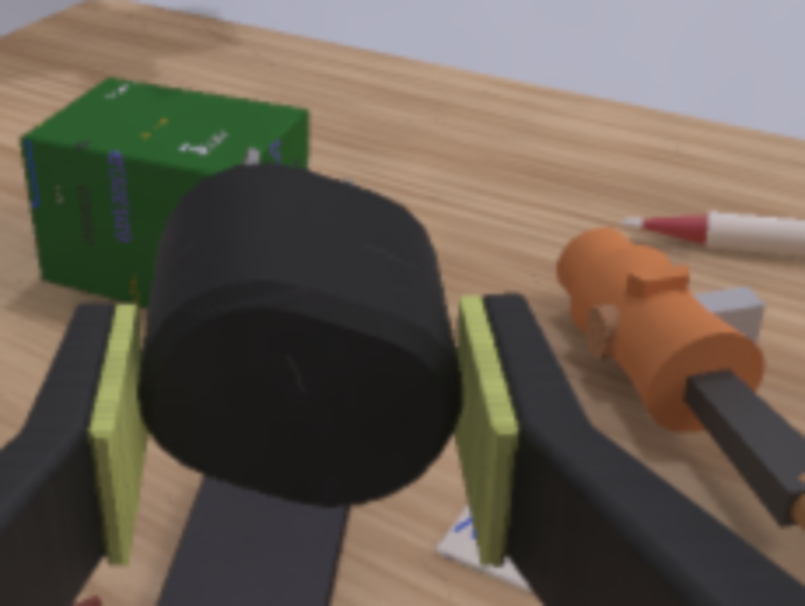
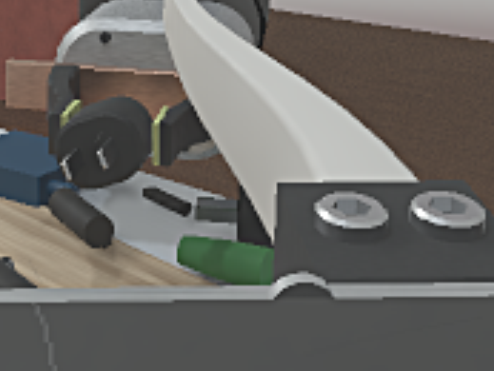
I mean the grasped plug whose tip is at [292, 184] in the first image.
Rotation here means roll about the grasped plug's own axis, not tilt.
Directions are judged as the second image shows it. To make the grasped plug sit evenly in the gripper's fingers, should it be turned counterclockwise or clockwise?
Clockwise

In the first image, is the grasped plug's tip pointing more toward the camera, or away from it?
Away

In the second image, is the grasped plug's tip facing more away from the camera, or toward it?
Toward
